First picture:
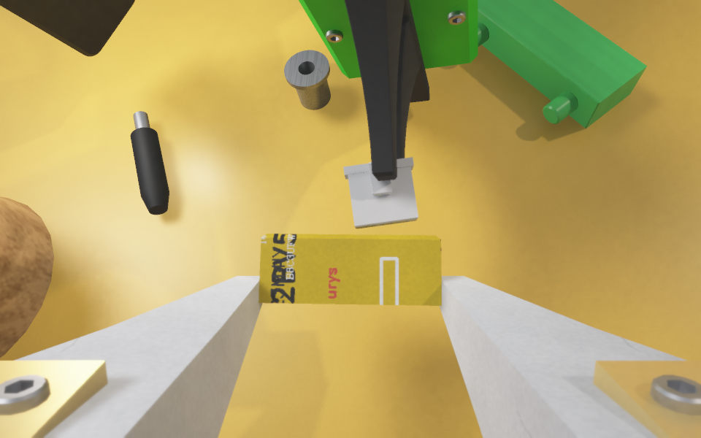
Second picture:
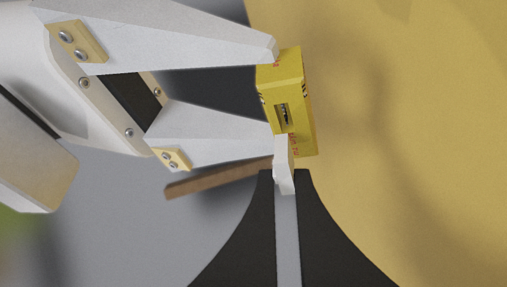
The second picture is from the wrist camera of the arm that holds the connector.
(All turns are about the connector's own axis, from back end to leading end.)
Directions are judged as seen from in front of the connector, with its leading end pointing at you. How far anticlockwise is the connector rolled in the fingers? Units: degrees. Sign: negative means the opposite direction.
-11.0
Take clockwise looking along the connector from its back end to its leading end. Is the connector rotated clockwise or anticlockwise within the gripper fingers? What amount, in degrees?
Anticlockwise, 11.0°
